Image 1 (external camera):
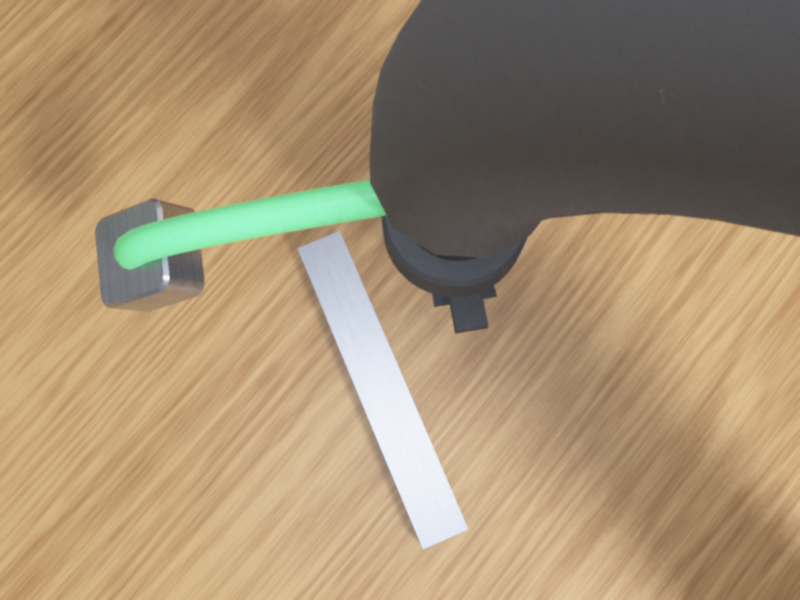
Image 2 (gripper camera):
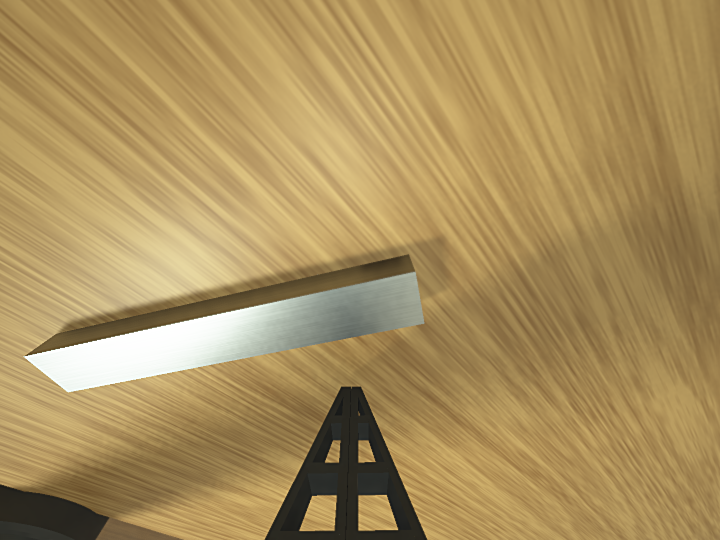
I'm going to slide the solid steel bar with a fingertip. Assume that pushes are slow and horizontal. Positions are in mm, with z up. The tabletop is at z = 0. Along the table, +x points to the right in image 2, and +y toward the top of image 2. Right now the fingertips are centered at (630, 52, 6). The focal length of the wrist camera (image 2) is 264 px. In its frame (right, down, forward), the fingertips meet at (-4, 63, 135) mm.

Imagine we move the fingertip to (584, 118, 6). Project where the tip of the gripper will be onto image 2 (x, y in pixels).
(229, 283)

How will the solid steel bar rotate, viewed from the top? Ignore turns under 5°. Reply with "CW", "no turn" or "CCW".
CCW

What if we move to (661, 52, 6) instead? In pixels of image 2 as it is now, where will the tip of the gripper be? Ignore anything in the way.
(411, 392)
